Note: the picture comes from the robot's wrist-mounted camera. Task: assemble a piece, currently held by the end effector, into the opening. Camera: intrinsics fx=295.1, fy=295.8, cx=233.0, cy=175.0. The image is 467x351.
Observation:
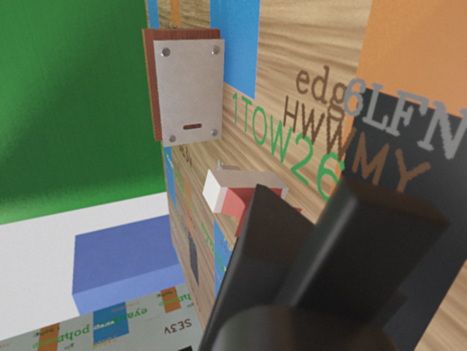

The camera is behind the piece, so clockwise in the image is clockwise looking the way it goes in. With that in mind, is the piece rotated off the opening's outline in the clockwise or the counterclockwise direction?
It's rotated off in the clockwise direction.

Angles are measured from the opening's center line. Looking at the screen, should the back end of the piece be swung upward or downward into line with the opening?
downward

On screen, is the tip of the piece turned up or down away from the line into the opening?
down

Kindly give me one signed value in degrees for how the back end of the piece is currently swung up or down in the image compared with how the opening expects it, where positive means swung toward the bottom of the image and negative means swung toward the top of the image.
-2.3°

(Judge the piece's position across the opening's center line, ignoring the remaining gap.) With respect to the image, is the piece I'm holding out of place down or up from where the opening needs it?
up

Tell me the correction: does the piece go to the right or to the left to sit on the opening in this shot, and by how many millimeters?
To the left, 2.9 millimeters

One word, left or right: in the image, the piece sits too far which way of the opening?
right

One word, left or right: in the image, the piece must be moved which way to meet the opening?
left
